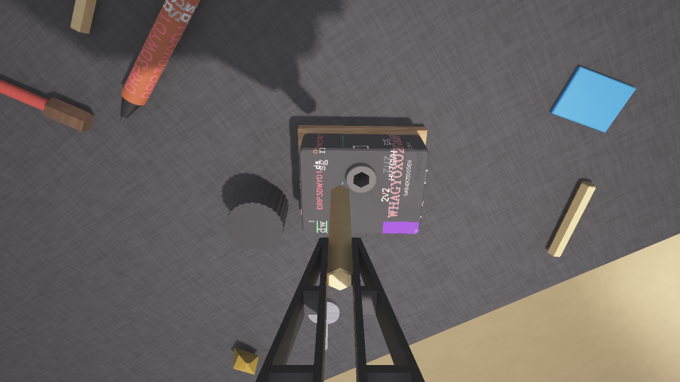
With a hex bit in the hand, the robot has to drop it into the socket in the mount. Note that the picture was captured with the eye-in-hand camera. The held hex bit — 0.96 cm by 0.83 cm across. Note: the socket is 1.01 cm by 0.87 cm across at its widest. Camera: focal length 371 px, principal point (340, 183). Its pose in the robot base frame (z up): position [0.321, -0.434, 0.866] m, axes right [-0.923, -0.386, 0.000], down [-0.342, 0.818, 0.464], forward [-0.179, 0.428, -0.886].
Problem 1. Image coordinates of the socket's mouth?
(361, 179)
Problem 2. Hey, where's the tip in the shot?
(340, 193)
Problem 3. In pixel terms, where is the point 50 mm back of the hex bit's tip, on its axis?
(340, 264)
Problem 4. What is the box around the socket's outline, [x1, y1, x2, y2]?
[353, 172, 369, 187]
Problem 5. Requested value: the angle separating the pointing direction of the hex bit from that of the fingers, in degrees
0 degrees
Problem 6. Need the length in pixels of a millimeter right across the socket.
1.8
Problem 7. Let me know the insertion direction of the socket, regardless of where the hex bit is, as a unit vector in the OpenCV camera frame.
[0.00, -0.46, 0.89]
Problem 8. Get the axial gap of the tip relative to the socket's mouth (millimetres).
35.9 mm
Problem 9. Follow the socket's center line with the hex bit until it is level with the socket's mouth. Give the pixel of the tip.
(340, 161)
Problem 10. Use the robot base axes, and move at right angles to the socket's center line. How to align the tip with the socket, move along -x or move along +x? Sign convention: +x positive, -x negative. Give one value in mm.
-15.3
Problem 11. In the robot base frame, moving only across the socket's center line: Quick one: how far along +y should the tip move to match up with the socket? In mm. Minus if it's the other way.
5.8
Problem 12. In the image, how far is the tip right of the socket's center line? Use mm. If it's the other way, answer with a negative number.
-11.1
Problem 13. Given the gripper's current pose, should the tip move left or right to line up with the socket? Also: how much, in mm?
right, 11.1 mm
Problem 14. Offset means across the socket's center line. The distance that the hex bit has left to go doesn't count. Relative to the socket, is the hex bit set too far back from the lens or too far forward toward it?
Too far forward toward the lens, 12.1 mm.
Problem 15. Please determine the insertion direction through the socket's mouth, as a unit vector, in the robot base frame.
[0.00, 0.00, -1.00]
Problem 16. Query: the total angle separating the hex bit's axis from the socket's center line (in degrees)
0 degrees
